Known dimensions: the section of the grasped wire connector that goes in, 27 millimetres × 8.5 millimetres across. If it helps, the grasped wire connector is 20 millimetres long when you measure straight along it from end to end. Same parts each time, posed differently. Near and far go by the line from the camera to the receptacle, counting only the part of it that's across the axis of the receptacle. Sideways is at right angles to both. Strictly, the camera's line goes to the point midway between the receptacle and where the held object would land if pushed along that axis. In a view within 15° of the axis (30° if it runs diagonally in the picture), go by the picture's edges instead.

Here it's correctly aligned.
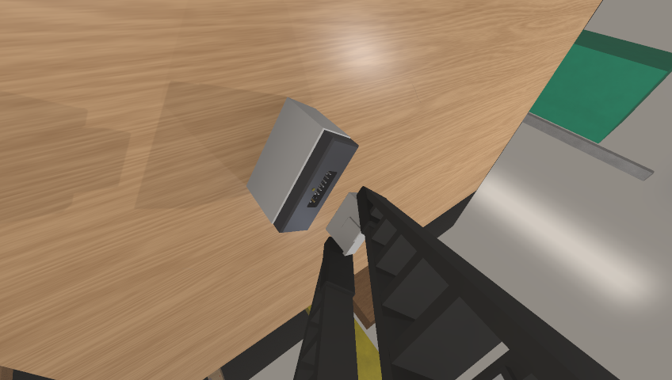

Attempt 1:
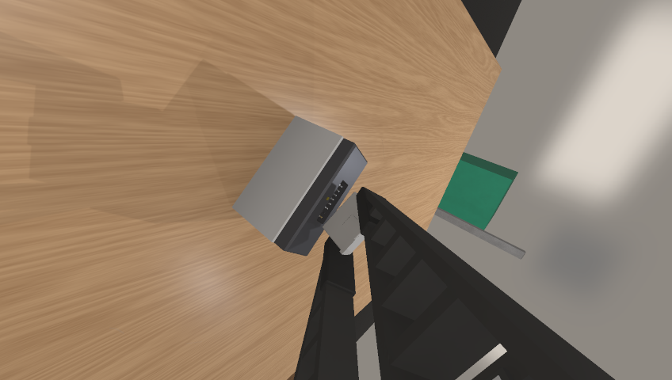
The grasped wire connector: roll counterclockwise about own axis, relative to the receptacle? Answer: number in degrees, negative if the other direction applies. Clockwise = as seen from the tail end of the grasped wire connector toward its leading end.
4
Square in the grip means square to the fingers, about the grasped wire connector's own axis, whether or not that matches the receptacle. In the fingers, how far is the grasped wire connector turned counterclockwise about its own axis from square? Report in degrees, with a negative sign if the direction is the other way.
-18
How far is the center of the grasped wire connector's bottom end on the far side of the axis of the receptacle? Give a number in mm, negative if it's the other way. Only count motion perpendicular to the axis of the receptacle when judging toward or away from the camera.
2
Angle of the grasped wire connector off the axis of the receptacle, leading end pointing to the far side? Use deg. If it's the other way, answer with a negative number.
1
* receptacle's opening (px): [332, 202]

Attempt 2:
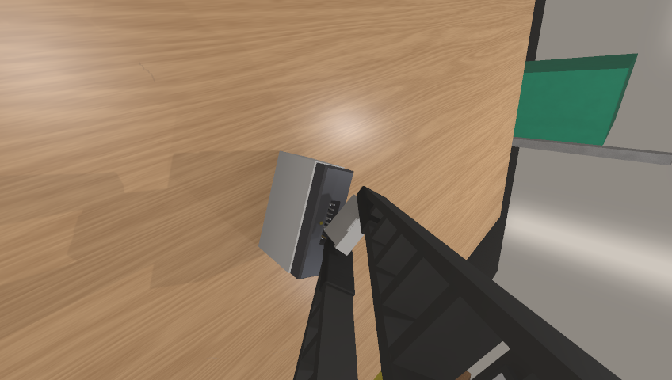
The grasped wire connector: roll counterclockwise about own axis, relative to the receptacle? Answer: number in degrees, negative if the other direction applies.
-25
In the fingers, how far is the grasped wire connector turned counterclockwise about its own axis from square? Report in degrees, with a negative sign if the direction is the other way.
-17
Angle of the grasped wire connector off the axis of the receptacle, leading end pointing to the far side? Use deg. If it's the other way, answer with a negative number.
17
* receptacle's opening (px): [330, 222]

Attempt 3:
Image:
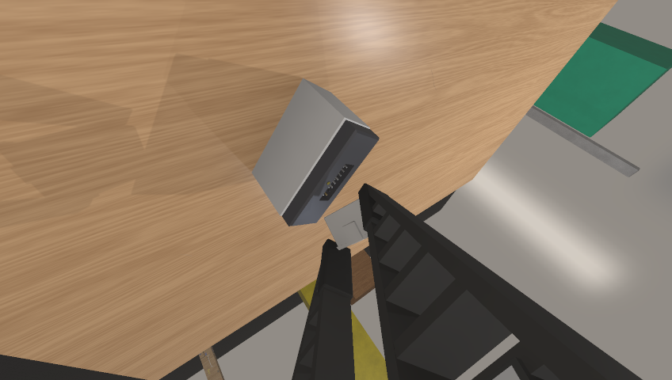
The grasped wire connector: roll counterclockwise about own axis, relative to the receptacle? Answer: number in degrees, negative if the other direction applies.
0
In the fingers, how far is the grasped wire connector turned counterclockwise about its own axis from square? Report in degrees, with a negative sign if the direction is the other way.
4
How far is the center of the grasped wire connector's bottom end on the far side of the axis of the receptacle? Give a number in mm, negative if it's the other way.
2
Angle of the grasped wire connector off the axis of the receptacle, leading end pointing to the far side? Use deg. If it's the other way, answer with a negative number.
-21
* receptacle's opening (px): [336, 183]

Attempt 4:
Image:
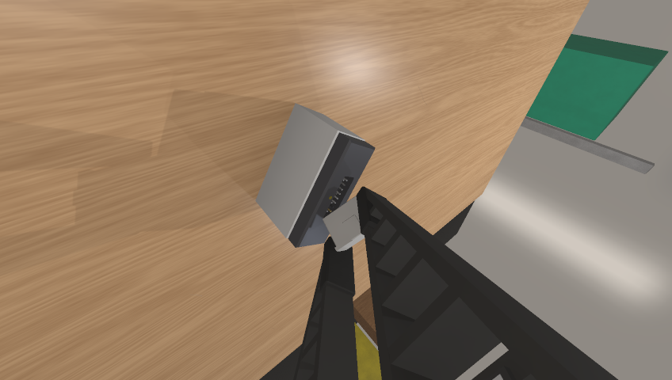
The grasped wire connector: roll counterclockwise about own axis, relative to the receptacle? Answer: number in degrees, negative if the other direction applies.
-20
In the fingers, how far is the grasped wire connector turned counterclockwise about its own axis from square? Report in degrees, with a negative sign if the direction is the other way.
-21
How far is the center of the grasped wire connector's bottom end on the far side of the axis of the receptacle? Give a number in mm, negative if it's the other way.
3
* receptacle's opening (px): [338, 197]

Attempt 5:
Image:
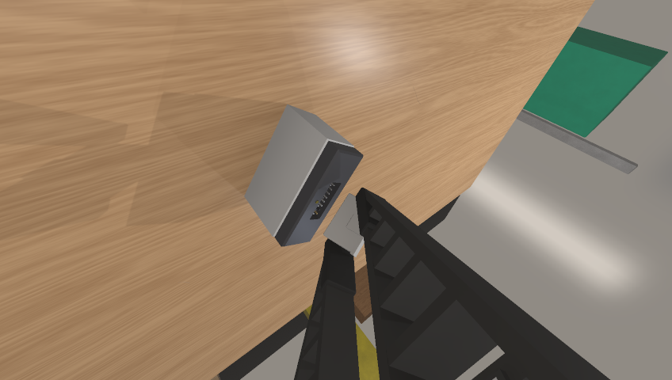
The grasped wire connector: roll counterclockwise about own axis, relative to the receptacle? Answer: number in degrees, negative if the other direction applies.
-30
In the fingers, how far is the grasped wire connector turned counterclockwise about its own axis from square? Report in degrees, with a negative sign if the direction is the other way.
-31
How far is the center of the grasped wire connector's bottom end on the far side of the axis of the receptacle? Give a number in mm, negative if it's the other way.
0
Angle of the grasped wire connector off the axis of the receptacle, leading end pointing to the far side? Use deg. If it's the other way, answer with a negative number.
-7
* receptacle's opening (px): [325, 201]
